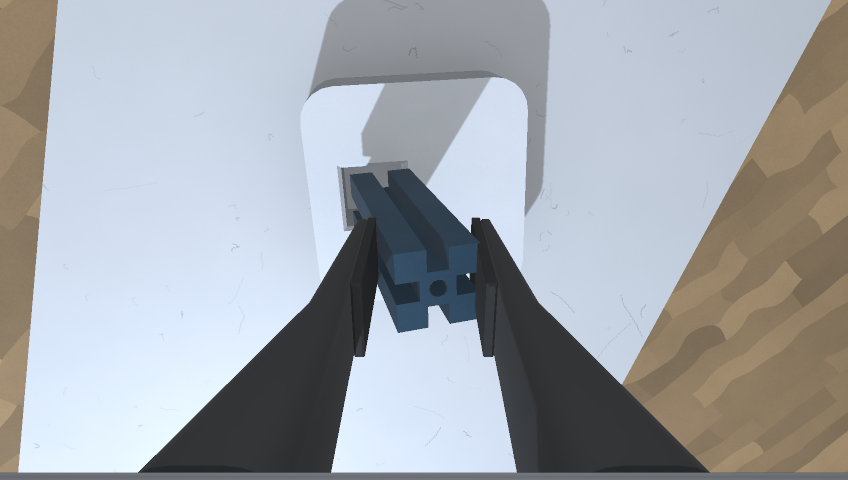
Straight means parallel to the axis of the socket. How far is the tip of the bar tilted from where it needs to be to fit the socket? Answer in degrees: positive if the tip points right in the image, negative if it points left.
-9.0°
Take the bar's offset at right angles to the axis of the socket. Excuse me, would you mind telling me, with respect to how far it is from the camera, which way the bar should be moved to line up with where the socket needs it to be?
Farther from the camera
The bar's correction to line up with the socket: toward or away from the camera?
Away
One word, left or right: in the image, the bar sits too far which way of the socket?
right
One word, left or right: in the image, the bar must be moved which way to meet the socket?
left
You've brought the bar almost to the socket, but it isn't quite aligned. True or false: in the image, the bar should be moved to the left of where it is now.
True
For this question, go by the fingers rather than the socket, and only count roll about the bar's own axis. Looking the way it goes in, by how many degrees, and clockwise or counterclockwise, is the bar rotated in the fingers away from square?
It's rotated 1.8° counterclockwise away from square.
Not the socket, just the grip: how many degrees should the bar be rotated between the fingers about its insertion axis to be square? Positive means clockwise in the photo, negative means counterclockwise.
1.8°
